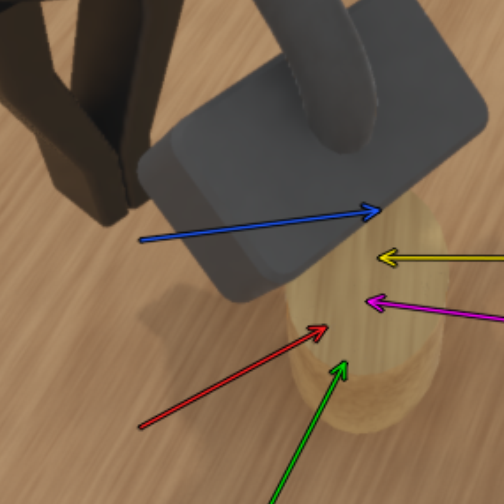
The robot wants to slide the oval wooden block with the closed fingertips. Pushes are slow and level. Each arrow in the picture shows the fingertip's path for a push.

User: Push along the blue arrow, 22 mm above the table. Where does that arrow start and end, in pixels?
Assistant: From (141, 240) to (378, 210)

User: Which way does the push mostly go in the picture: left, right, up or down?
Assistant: right

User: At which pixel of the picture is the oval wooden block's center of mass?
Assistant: (366, 302)

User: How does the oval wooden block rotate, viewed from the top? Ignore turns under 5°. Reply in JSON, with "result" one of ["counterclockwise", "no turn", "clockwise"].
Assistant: {"result": "clockwise"}
